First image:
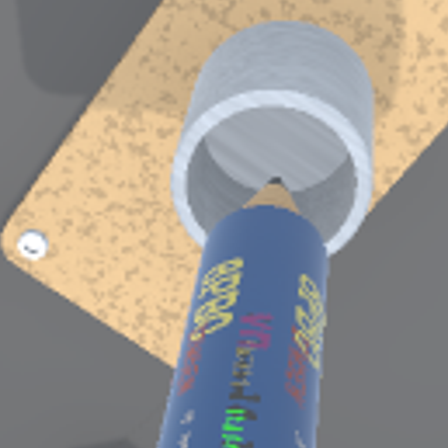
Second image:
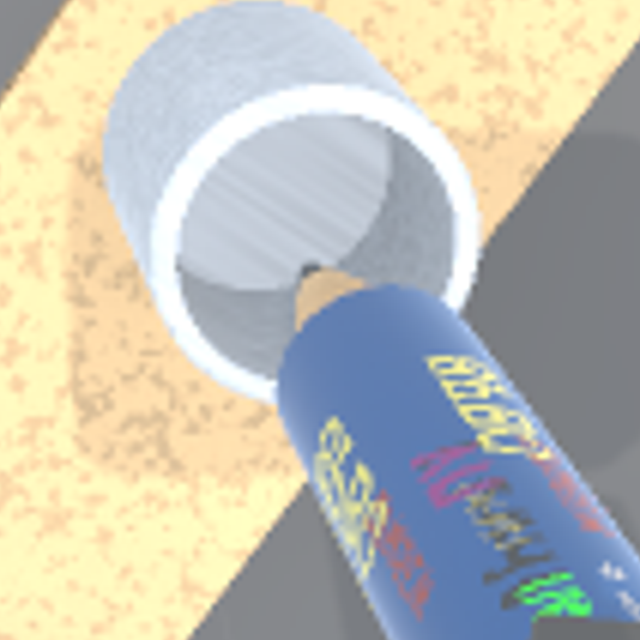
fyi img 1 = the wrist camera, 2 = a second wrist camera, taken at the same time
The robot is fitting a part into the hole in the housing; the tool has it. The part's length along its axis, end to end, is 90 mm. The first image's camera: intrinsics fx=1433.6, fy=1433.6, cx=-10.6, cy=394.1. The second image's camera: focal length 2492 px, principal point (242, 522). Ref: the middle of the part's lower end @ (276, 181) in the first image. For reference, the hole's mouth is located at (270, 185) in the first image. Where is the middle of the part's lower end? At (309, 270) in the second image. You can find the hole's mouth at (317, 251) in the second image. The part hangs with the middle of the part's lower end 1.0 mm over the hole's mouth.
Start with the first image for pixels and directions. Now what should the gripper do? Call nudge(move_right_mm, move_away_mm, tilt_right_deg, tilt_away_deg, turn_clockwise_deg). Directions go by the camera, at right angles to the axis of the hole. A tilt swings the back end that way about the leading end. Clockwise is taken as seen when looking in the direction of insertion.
nudge(-0.7, 1.2, 0, 0, 0)
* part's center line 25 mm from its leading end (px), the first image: (263, 266)
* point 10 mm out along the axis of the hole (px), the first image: (265, 217)
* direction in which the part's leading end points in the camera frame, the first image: [0.22, -0.53, 0.82]
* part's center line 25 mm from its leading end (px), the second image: (383, 390)
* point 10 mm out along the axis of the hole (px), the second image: (345, 294)
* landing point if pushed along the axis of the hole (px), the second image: (306, 266)
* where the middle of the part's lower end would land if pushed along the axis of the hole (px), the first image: (276, 178)
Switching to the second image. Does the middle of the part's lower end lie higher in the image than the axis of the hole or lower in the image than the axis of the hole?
lower
